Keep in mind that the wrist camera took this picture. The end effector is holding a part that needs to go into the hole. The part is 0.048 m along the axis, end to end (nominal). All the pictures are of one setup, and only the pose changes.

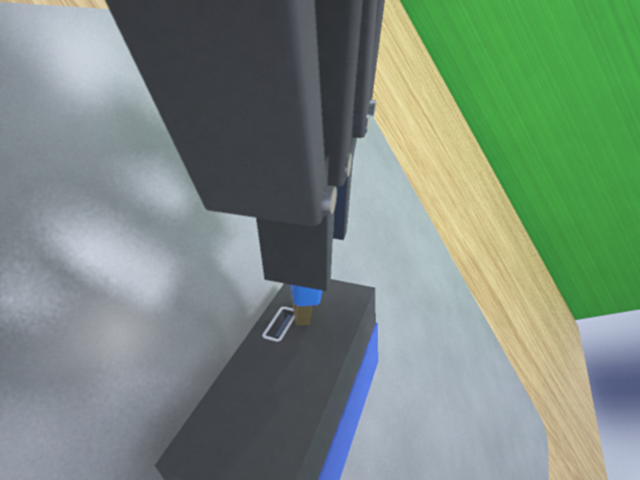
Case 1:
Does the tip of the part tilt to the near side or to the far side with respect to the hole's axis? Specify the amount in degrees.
Far side, 7 deg
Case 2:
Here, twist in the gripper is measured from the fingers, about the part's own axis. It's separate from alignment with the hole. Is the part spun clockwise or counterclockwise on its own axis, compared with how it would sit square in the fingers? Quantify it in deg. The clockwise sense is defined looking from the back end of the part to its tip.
Counterclockwise, 25 deg

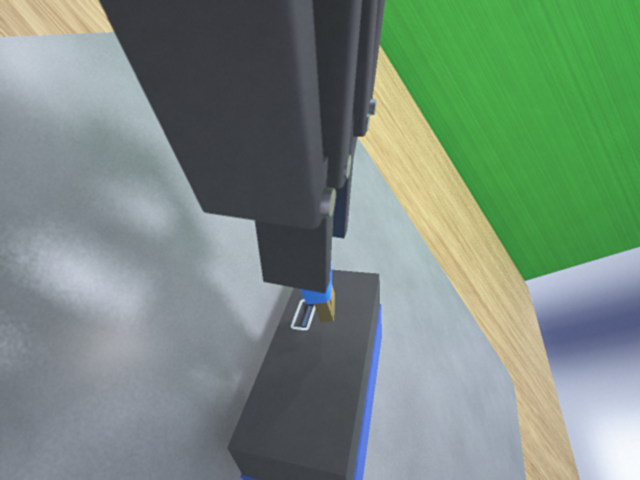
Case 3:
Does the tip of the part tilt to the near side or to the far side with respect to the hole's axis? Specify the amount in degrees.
Far side, 1 deg
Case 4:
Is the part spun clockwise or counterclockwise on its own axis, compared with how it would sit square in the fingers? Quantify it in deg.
Counterclockwise, 10 deg

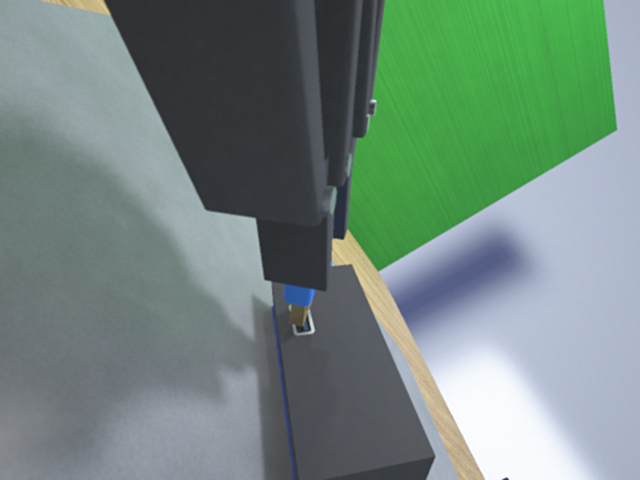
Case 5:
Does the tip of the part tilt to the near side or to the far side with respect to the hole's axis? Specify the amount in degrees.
Far side, 3 deg
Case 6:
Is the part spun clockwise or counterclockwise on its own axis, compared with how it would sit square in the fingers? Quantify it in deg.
0 deg

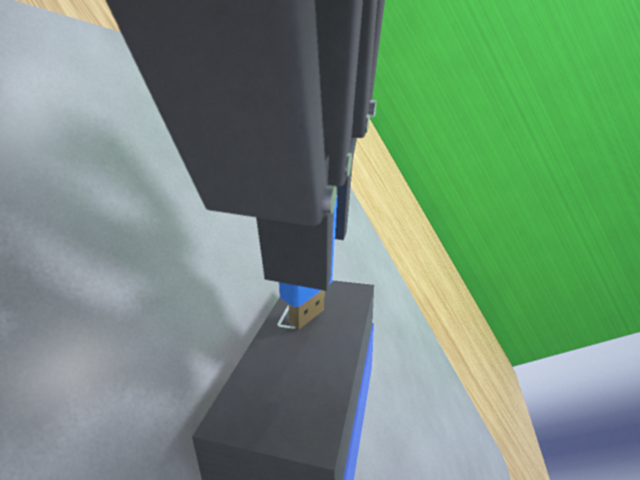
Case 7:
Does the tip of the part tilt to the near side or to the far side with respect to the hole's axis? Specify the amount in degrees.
Far side, 11 deg
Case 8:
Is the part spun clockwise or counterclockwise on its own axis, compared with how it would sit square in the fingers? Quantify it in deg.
Clockwise, 29 deg
